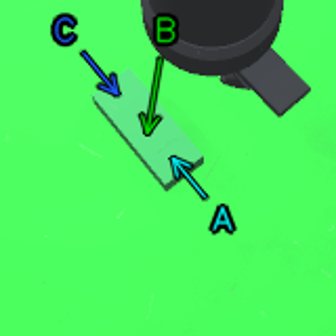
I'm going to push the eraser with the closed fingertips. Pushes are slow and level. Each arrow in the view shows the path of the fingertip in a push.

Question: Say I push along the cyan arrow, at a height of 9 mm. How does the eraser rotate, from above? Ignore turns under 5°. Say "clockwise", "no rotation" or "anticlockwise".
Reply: no rotation

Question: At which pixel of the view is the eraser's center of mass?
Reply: (147, 129)

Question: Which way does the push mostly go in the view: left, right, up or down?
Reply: up

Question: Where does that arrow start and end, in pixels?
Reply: From (204, 197) to (173, 158)
